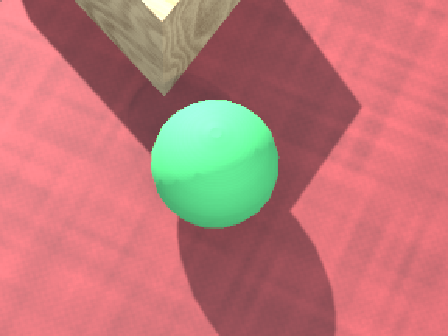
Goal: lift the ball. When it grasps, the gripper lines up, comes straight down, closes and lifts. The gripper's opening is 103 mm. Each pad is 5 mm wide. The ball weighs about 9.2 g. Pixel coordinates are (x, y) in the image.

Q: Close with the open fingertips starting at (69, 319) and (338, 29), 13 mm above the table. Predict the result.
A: It's held firmly, and lifts cleanly.
